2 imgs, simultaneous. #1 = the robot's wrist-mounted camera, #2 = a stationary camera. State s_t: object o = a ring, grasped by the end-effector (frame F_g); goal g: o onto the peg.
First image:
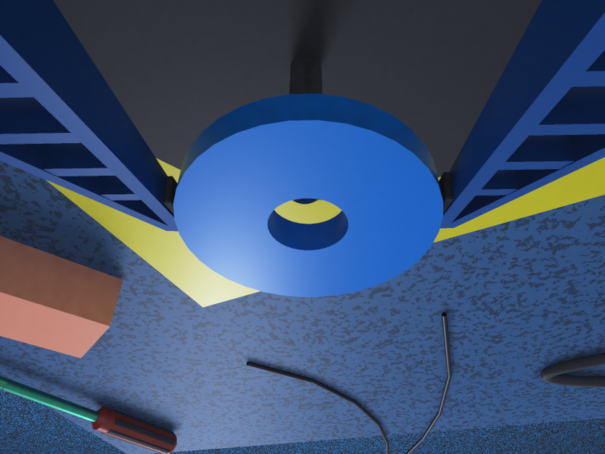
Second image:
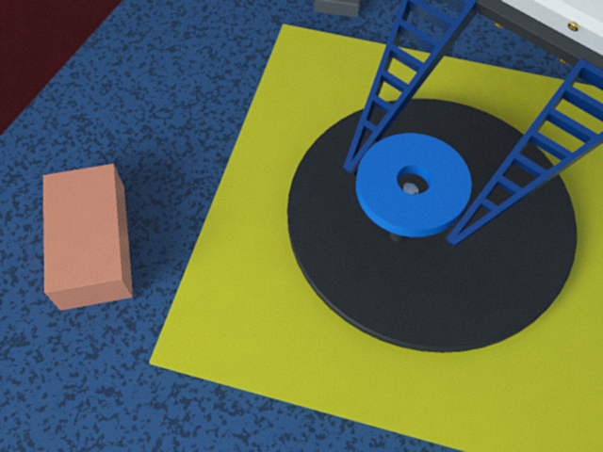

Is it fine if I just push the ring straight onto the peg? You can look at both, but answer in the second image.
Yes. It's lined up and straight, so push it straight on.
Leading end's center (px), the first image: (308, 198)
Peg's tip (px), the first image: (304, 194)
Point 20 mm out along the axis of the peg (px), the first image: (303, 280)
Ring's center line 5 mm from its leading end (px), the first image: (307, 218)
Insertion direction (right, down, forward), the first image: [0.01, -0.76, 0.64]
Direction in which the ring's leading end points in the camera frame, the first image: [0.01, -0.77, 0.64]
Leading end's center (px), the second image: (411, 187)
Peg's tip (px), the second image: (409, 188)
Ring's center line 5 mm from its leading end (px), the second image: (413, 181)
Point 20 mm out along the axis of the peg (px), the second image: (416, 163)
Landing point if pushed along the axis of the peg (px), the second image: (411, 189)
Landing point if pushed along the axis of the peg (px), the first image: (308, 193)

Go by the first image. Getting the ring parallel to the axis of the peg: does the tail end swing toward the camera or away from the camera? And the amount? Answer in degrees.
0°
